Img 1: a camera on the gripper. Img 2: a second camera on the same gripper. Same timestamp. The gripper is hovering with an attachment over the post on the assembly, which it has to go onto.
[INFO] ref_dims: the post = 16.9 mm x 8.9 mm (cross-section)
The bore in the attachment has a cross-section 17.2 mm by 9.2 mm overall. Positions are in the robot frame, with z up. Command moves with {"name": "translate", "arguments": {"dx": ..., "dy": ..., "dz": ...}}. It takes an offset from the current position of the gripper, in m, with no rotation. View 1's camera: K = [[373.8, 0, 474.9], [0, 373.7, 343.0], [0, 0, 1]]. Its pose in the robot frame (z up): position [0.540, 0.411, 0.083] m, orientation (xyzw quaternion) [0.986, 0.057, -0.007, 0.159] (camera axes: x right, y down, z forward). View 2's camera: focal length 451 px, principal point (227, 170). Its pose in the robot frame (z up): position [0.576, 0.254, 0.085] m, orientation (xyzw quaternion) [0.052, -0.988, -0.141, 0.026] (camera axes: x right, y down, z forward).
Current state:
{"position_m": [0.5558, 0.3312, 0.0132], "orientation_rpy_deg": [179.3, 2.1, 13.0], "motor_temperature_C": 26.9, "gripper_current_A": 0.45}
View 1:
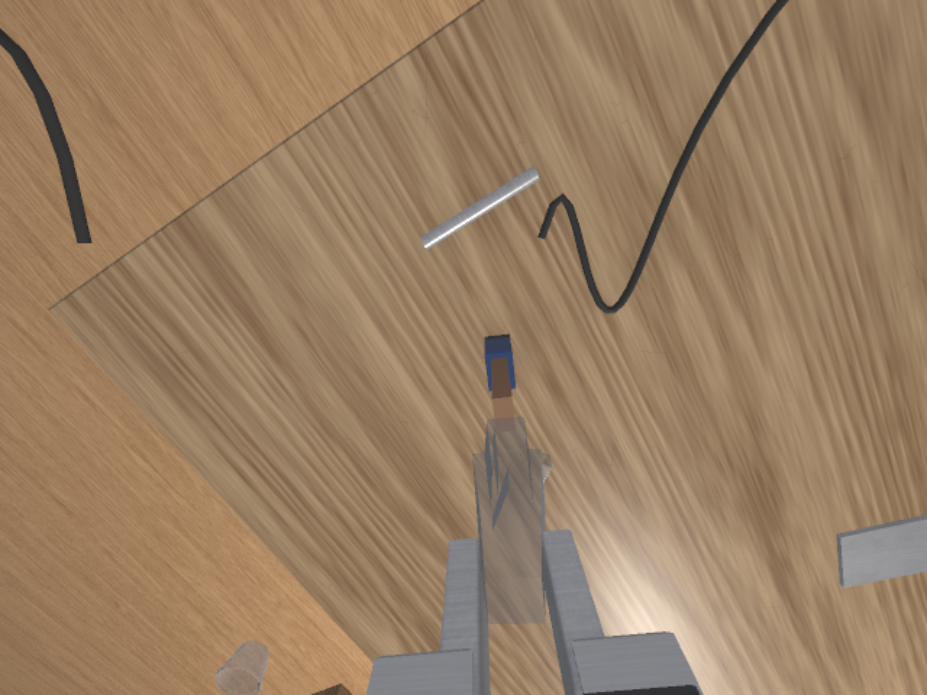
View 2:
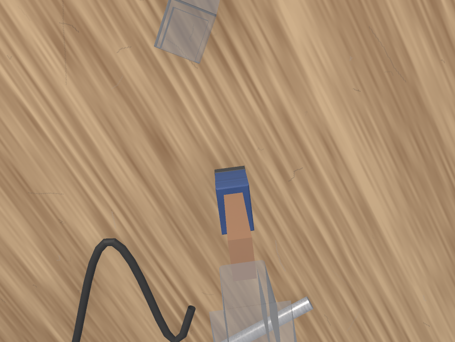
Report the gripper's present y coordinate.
0.3312
